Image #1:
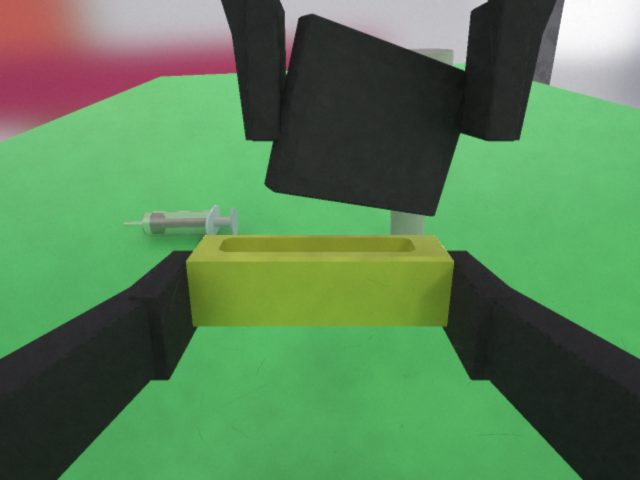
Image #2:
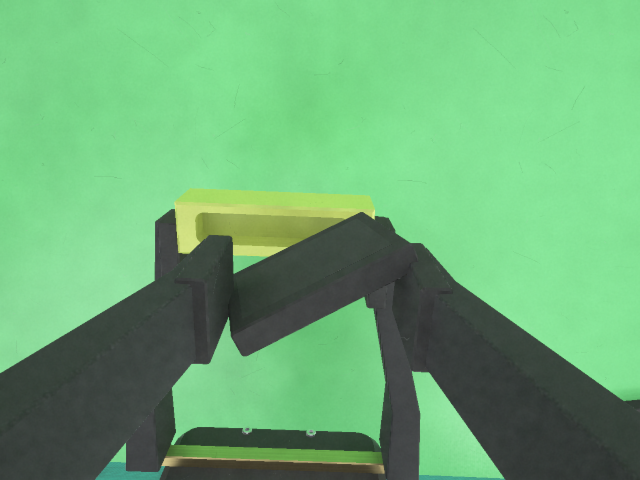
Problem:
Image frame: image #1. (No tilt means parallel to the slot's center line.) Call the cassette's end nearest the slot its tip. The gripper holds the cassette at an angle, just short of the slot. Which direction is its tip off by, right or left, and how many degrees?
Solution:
Left, 13 degrees

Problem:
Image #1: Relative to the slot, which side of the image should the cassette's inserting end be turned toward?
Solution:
Right

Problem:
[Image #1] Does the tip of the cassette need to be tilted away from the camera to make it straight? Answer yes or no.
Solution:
yes

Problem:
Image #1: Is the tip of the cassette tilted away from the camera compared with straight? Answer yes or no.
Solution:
no

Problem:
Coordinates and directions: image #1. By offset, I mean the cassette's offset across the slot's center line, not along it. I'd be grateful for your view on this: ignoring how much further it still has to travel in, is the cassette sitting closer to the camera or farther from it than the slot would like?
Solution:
closer

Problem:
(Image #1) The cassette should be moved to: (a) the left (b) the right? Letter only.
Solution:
a

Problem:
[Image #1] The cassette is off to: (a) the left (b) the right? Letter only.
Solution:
b

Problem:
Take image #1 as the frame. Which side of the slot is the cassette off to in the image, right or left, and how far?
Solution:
Right, 10.9 mm
